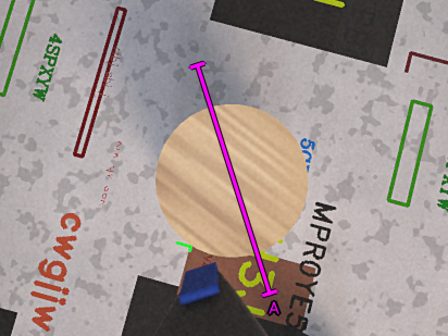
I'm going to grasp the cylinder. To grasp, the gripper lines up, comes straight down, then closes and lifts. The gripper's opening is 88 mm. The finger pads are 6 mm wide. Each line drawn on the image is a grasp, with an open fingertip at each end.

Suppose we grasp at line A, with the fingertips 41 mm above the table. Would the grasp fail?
No.
